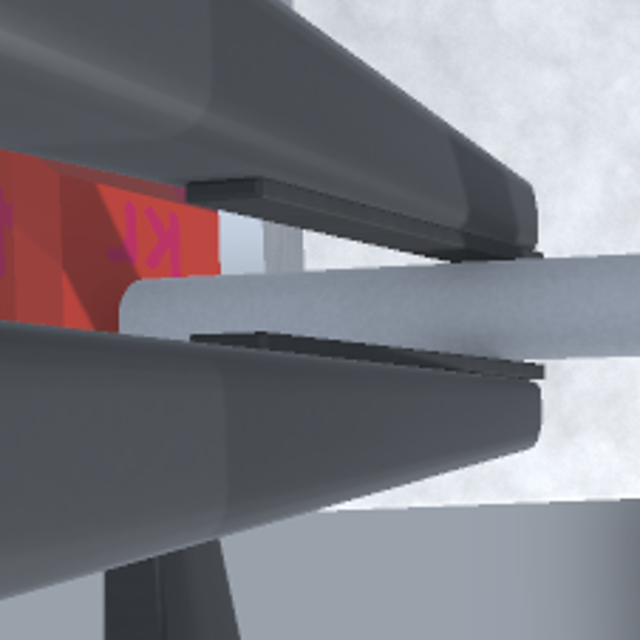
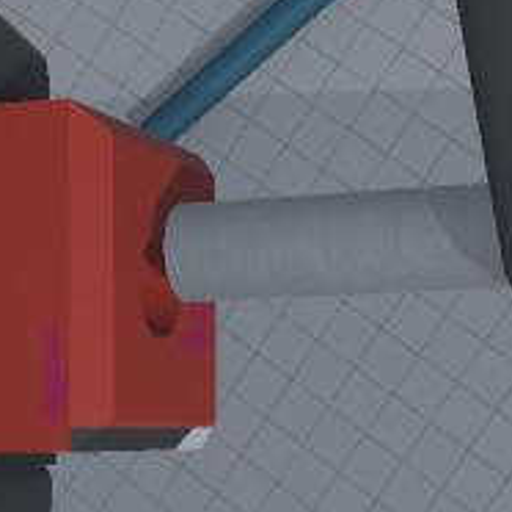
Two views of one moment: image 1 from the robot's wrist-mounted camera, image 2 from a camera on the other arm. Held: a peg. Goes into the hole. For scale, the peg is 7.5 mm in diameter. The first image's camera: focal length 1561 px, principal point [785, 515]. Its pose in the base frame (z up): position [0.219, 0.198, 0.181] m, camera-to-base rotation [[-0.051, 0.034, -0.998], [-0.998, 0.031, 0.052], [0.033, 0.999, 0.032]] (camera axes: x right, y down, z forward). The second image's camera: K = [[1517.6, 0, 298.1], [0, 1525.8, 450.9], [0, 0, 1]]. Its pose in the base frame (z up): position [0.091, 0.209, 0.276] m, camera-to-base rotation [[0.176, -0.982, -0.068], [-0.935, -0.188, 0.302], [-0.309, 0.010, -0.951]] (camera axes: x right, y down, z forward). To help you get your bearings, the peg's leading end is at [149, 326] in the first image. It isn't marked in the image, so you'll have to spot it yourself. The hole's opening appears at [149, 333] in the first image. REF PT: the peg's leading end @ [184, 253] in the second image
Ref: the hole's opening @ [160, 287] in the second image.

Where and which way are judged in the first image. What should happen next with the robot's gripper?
Shift the peg 0.0006 m toward the bottom of the picture and 0.0025 m away from the viewer. Then slide it straight in.
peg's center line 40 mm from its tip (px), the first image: [621, 305]
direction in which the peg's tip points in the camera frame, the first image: [-0.97, 0.01, 0.25]
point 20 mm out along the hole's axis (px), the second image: [413, 278]
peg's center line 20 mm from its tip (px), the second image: [439, 238]
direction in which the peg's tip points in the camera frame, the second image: [-0.95, 0.01, 0.33]
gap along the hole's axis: 0.0019 m
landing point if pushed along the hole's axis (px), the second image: [161, 254]
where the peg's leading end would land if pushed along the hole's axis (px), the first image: [129, 327]
